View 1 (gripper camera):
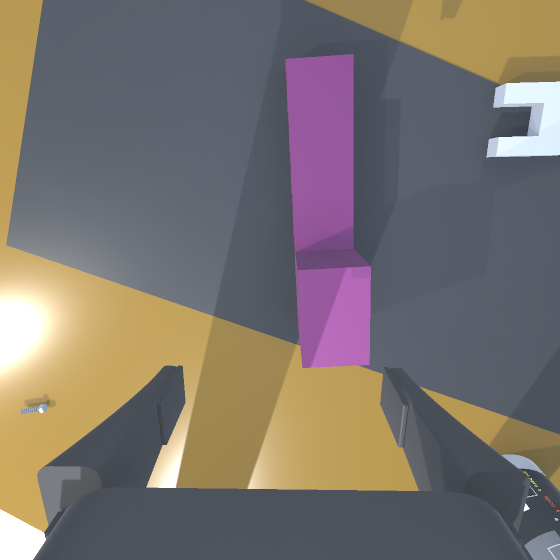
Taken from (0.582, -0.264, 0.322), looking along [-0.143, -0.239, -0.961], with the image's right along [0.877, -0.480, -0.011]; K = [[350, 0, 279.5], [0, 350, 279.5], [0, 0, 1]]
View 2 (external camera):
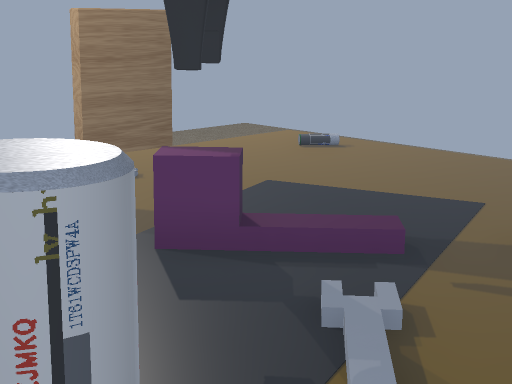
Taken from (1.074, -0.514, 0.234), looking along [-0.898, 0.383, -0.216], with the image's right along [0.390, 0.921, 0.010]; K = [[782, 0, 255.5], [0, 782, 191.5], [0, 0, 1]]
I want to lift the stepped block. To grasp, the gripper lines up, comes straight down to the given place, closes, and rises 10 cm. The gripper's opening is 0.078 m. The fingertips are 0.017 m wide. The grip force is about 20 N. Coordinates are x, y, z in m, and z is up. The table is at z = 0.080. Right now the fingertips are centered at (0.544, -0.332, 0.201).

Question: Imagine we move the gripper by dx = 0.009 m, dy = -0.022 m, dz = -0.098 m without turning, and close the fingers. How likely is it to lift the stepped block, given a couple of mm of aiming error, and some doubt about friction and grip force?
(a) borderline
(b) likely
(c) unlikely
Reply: b

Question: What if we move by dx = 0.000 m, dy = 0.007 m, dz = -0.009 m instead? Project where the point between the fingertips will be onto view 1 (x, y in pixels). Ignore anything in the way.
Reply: (274, 359)

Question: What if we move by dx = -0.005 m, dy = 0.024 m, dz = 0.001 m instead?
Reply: (240, 343)

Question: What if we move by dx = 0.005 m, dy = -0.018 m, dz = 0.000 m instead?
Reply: (316, 414)

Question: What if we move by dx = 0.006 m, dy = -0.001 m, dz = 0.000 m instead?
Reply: (296, 381)

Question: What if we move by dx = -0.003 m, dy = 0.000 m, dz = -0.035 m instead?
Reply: (277, 347)

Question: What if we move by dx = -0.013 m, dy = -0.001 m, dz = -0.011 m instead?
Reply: (257, 383)

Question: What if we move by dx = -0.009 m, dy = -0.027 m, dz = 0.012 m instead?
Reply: (294, 464)

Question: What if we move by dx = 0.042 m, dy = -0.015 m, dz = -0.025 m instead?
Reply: (378, 340)
